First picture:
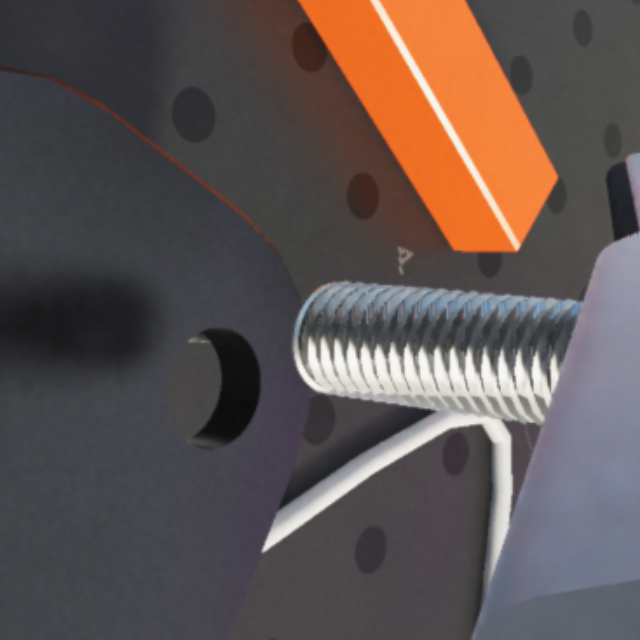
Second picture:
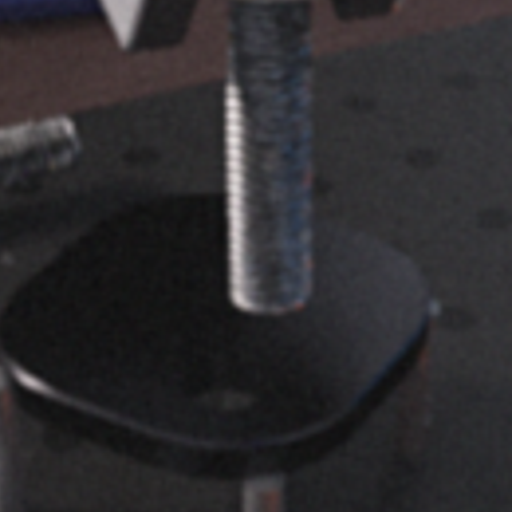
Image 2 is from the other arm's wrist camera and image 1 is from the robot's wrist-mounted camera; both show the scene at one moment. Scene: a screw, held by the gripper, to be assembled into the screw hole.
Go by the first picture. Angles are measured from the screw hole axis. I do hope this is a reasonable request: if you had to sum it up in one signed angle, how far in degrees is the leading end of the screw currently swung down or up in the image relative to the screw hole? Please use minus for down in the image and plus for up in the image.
+2°
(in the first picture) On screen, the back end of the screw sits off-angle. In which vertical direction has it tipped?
Down
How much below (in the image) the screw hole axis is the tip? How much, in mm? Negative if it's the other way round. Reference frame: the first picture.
-5.4
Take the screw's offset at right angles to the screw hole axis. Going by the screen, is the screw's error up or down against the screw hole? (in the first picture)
The error is up on the screen.
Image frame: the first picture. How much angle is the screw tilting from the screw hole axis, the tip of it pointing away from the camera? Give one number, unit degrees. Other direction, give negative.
+3
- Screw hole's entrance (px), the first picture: (216, 388)
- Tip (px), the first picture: (330, 337)
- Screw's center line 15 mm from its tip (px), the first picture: (461, 351)
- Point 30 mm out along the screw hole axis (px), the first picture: (472, 413)
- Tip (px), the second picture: (270, 294)
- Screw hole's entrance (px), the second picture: (225, 381)
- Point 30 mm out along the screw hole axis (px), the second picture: (229, 180)
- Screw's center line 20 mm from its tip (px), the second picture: (270, 149)
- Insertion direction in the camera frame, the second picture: [-0.02, 0.78, 0.63]
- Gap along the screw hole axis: 14.0 mm
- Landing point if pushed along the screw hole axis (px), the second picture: (267, 385)
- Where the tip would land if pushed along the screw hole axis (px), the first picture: (220, 330)
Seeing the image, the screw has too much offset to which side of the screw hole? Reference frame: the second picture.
The right
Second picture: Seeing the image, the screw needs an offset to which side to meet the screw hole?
The left
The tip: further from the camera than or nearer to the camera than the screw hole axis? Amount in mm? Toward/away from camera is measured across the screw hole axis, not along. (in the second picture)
0.5 mm nearer
